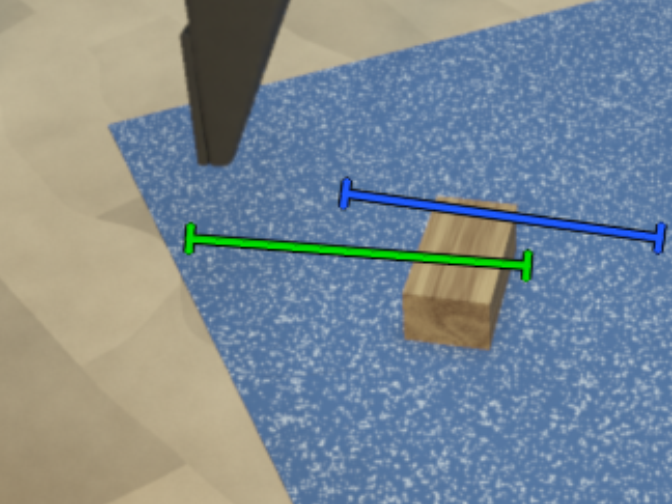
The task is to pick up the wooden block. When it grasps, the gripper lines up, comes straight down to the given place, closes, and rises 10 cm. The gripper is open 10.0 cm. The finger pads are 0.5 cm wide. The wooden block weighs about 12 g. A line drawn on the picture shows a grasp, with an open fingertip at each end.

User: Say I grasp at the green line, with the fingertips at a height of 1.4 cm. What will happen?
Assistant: It's held firmly, and lifts cleanly.
